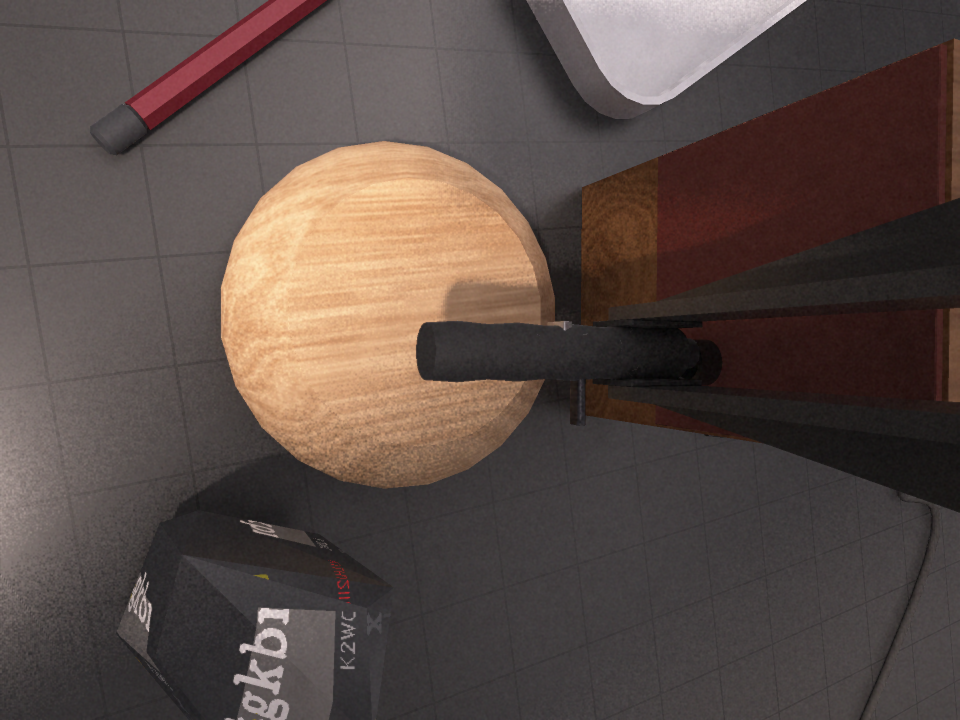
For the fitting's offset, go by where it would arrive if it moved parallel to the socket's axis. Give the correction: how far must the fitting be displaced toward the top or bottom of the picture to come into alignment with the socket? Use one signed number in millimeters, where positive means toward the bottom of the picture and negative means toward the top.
+2.2 mm

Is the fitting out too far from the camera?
No
